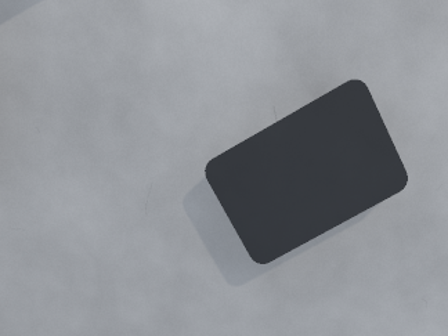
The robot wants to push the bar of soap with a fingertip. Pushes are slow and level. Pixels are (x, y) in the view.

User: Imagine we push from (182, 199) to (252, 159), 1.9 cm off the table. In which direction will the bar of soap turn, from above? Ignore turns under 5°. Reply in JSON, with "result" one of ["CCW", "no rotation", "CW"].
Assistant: {"result": "CW"}
